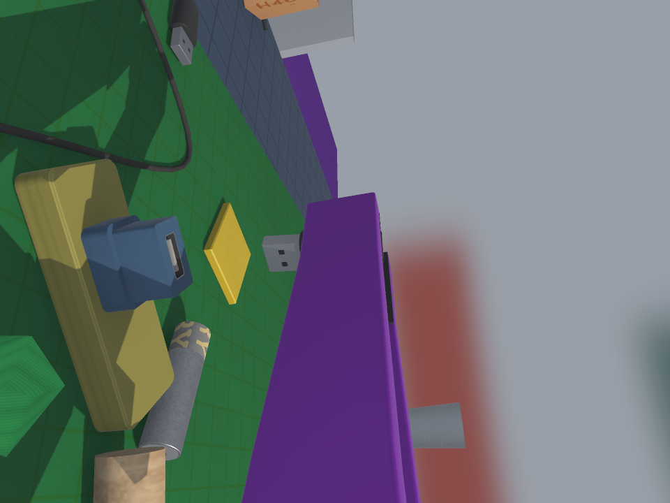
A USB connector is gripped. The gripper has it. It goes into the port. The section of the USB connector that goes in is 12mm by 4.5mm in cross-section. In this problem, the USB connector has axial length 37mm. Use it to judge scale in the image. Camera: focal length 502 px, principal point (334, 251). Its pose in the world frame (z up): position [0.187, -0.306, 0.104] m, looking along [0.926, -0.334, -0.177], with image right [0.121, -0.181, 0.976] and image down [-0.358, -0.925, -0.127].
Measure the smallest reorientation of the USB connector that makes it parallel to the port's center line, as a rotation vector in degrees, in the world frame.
[-5, -1, 0]
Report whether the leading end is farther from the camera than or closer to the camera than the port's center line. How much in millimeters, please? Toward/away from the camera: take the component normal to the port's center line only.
farther, 20.1 mm
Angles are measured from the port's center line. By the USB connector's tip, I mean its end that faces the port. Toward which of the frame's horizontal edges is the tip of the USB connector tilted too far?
Toward the top edge
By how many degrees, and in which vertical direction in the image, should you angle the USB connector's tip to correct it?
5° down
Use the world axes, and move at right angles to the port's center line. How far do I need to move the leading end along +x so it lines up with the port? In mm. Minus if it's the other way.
-18.0
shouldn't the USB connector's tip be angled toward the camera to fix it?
no
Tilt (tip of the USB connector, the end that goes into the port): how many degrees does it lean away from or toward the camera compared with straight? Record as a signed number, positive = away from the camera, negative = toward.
-3°
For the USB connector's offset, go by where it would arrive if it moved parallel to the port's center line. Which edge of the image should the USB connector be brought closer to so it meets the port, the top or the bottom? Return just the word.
top
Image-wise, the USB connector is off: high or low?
Low
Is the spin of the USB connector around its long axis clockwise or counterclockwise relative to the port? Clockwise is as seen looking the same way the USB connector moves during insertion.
counterclockwise
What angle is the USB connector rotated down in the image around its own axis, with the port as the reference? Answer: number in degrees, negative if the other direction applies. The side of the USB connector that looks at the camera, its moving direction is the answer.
+28
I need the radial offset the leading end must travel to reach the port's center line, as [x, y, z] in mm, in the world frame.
[-18.0, 9.5, 0.0]
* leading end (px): (266, 254)
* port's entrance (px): (175, 255)
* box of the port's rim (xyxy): [165, 232, 184, 279]
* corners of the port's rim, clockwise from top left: (165, 236), (173, 232), (184, 273), (176, 279)
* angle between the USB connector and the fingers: 88 degrees
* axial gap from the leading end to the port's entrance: 20.9 mm
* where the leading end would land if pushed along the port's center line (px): (206, 262)
